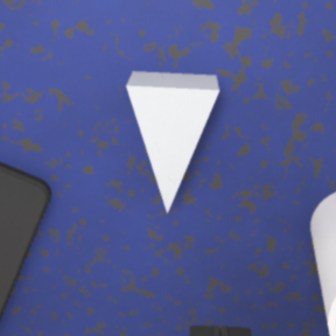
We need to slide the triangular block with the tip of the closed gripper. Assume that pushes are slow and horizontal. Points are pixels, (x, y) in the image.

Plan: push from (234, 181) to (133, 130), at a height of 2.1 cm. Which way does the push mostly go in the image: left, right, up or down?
left

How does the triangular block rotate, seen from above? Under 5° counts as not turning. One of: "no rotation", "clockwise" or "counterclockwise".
clockwise
